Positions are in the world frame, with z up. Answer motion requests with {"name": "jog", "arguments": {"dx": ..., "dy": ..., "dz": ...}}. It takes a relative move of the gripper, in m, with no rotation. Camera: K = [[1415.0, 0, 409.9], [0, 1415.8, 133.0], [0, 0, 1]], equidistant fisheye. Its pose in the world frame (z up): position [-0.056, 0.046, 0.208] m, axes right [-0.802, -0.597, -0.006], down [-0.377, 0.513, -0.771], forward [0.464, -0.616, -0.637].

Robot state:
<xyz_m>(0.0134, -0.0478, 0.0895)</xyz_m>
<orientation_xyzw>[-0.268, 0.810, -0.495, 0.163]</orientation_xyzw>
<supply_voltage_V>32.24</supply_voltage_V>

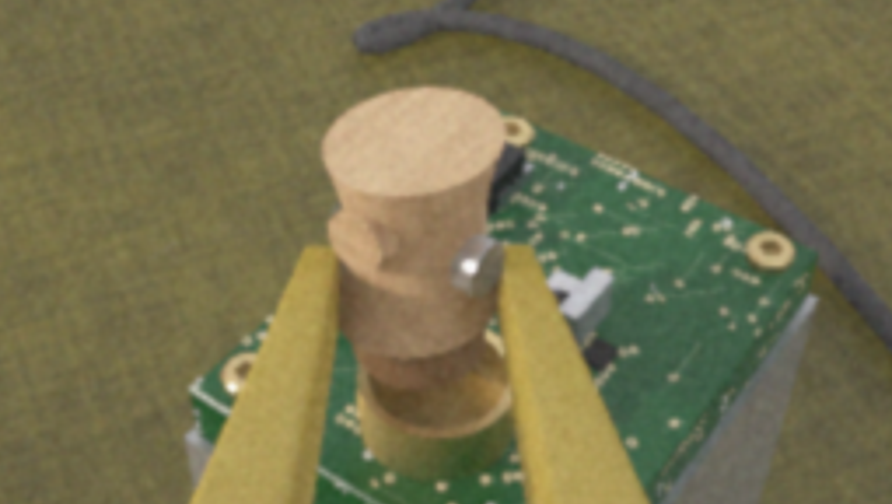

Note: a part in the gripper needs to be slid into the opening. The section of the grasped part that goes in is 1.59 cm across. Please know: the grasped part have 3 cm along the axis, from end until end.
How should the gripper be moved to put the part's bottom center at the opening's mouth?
{"name": "jog", "arguments": {"dx": -0.0034, "dy": 0.0010, "dz": -0.0021}}
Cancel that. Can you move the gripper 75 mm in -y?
{"name": "jog", "arguments": {"dx": 0.0000, "dy": -0.0750, "dz": 0.0000}}
